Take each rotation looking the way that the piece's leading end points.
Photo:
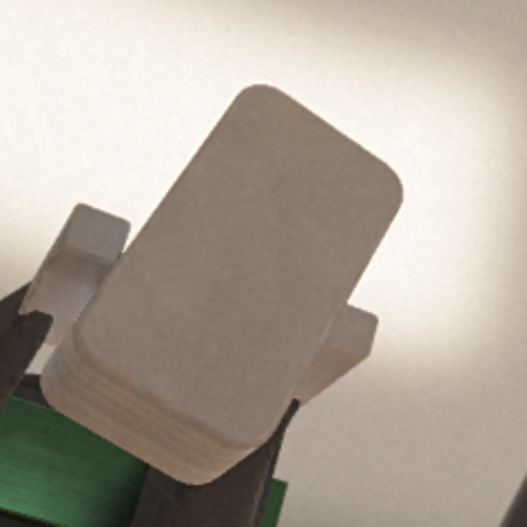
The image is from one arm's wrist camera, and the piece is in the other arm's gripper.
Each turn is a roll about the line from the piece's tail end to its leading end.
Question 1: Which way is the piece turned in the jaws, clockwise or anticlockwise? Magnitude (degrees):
14 degrees anticlockwise
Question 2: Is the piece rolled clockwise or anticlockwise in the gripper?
anticlockwise
